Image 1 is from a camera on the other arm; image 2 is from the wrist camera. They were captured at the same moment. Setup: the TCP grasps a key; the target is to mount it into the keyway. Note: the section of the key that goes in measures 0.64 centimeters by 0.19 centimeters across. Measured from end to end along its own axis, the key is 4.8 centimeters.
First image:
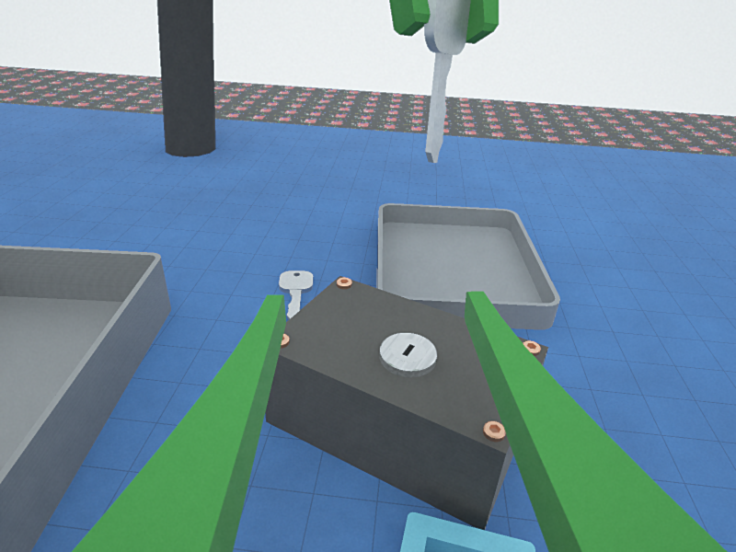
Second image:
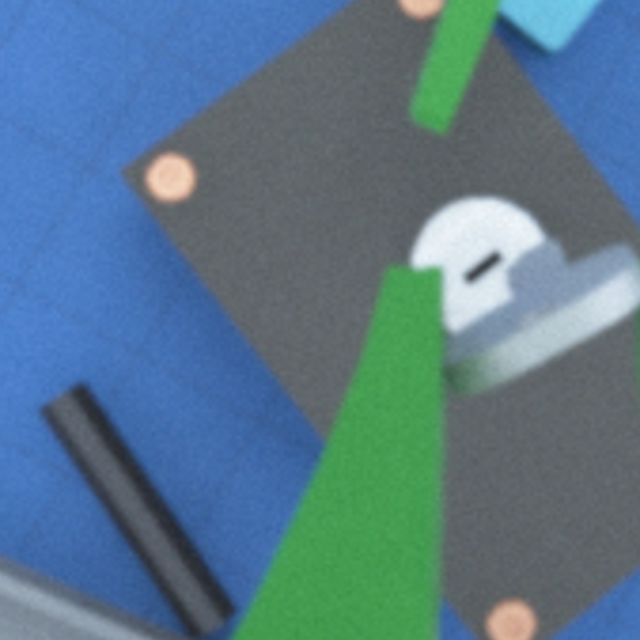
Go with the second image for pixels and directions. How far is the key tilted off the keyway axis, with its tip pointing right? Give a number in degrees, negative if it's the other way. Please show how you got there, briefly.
Tip at [531, 256]
30 mm back along its center line: [540, 302]
If it were straight, that would be at [576, 240]
The difference has a component of 35.4 px left
At about 10.94 px/mm, that's 35.4 / 10.94 = 3.2 mm
Its back end leans asin(3.2 / 30) = 6° that way, so its tip points right
Answer: +6

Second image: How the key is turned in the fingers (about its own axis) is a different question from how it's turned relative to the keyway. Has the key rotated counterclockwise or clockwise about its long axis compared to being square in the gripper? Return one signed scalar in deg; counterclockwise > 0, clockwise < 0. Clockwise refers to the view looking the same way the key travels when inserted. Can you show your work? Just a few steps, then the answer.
Across its tip, its midline runs from [524, 260] to [539, 252]
Square in the fingers, that would run from [522, 256] to [540, 256]
So it's rolled about 28° counterclockwise
Answer: +28

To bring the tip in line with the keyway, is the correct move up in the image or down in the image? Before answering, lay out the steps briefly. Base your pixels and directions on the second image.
Tip at [531, 256], keyway at [483, 267]
Gap along the axis ≈ 68.9 mm
Pushed straight in, it lands at [467, 279]
Its miss has a component of 12.1 px down in the image
Scale that way ≈ 6.89 px/mm
Offset = 12.1 / 6.89 = 1.8 mm
Answer: up

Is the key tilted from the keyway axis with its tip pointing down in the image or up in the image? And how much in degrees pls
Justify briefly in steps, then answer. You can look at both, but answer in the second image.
Tip at [531, 256]
30 mm back along its center line: [540, 302]
If it were straight, that would be at [576, 240]
The difference has a component of 61.8 px down in the image
At about 11.06 px/mm, that's 61.8 / 11.06 = 5.6 mm
Its back end leans asin(5.6 / 30) = 11° that way, so its tip points up in the image
Answer: up, 11°

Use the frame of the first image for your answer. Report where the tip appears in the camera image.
[432, 162]

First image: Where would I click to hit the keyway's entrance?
[408, 350]

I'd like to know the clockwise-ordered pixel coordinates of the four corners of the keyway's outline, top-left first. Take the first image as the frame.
[409, 344], [415, 346], [407, 356], [401, 354]

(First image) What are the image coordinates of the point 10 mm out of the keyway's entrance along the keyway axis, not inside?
[410, 328]

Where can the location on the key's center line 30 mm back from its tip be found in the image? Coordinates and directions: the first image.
[444, 49]

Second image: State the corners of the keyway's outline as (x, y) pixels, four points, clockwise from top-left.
[460, 275], [496, 247], [505, 259], [469, 287]

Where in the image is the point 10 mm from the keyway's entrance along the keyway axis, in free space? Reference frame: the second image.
[490, 264]

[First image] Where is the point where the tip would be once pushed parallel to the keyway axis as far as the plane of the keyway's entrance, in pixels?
[411, 345]

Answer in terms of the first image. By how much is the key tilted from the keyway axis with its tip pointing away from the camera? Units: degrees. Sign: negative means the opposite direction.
-12
